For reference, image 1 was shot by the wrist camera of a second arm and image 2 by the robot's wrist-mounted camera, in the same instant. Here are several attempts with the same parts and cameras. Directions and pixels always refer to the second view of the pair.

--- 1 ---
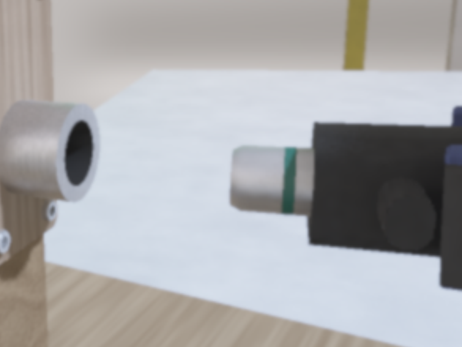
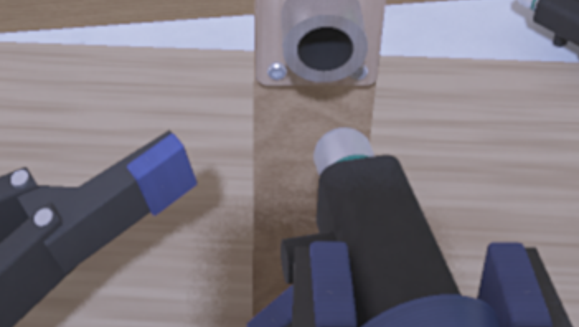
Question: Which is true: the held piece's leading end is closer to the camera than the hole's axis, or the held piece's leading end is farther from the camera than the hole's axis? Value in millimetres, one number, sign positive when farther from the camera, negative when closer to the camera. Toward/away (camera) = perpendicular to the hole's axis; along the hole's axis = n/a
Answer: +1.8
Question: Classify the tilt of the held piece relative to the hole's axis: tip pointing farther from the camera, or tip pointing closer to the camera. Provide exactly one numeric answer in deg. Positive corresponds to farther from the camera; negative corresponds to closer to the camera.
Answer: -2
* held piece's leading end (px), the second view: (339, 146)
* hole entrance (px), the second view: (325, 49)

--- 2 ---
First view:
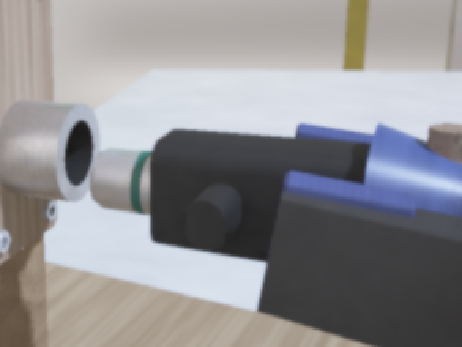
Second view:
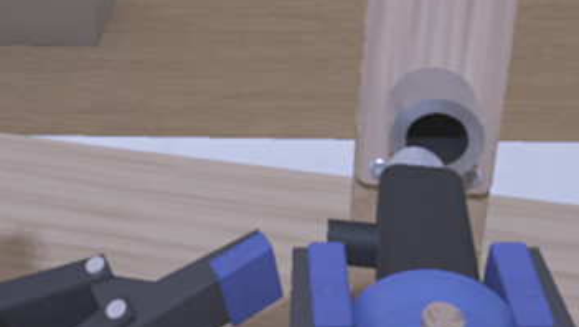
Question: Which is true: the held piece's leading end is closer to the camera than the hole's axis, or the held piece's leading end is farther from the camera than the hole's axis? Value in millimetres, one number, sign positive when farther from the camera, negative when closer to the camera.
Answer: +1.9
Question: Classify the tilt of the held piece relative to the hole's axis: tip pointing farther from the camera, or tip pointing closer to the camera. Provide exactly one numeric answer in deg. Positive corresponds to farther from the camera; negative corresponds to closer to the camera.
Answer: 0
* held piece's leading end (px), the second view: (414, 167)
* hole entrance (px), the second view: (436, 139)

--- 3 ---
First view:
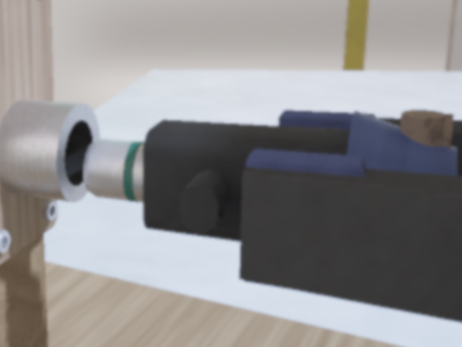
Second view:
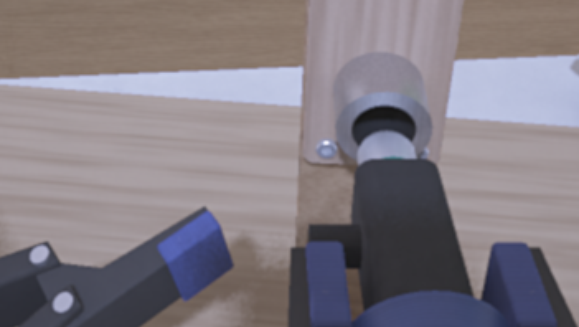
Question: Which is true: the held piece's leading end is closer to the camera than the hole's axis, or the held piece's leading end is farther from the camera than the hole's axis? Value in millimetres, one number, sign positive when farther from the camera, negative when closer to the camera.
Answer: +2.7
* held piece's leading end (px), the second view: (384, 149)
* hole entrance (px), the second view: (383, 130)

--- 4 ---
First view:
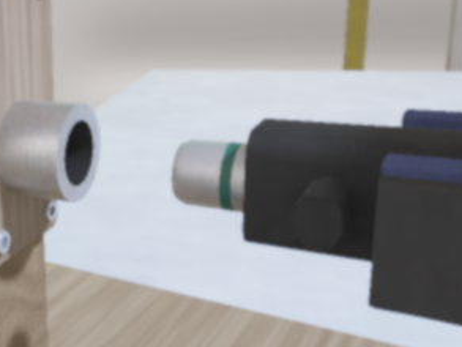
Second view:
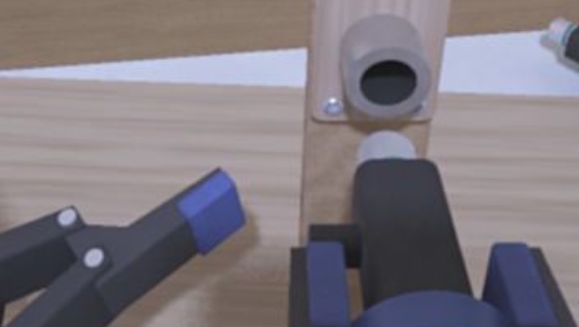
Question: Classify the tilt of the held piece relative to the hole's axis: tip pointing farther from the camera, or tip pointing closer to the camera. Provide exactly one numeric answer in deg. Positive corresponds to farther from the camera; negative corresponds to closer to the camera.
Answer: 0
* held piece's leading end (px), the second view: (384, 149)
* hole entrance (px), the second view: (388, 83)

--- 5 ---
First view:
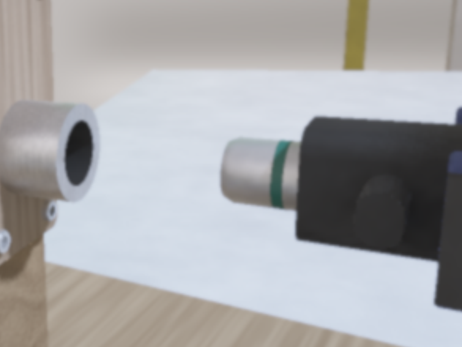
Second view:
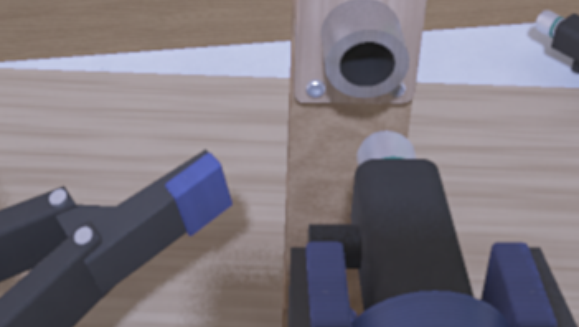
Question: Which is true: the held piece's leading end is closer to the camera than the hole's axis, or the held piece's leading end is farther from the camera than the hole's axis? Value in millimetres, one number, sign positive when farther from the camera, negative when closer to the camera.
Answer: 0.0
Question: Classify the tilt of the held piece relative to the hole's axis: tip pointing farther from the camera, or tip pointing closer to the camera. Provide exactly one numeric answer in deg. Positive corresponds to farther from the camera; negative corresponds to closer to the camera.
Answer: 0
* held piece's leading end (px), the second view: (384, 149)
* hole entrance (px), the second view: (367, 64)

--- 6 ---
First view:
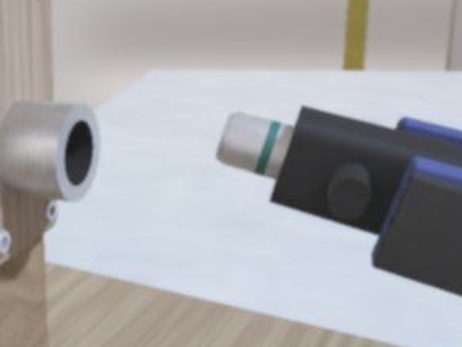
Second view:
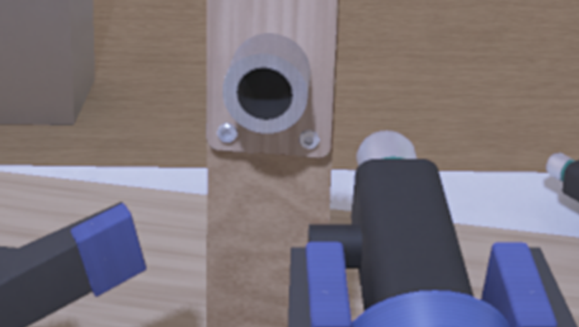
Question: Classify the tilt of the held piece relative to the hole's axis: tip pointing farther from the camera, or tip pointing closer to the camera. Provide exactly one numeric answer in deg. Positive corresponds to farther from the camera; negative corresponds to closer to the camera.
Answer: -14
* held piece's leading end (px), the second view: (384, 149)
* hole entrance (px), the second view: (264, 93)
